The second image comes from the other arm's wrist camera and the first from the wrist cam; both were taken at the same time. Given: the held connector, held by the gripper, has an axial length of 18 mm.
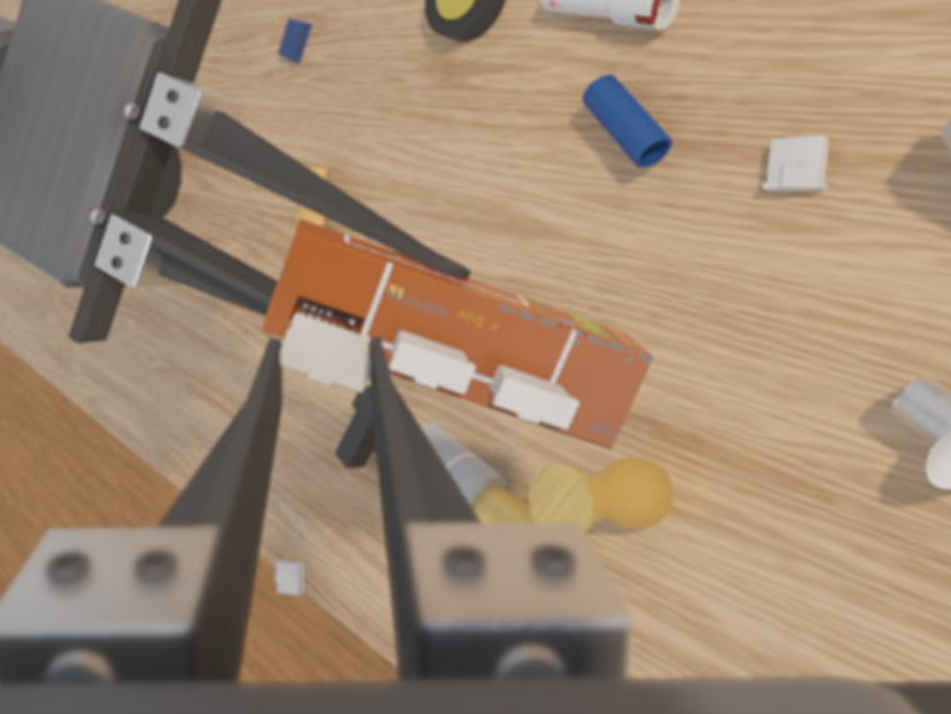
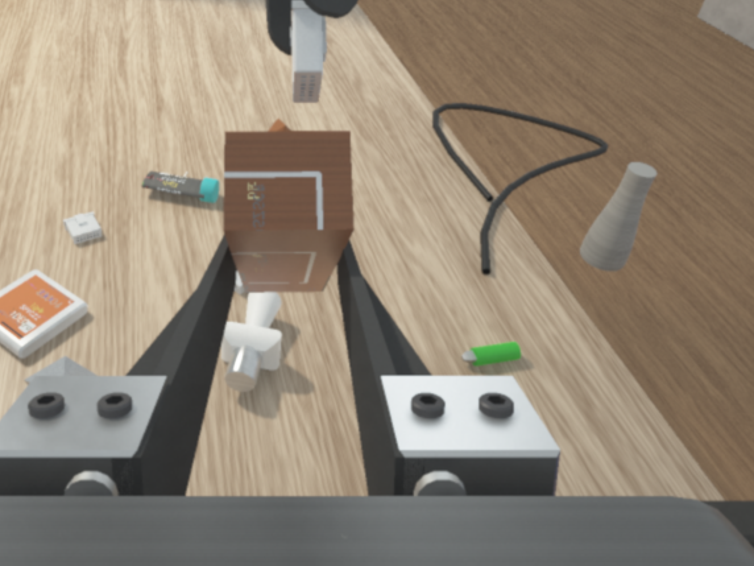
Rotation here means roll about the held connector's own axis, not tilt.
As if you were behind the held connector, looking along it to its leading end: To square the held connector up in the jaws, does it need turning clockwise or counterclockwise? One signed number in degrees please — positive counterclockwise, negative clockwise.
21
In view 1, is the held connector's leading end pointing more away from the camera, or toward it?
Away
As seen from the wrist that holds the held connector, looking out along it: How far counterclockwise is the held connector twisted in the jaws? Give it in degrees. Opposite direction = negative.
-21
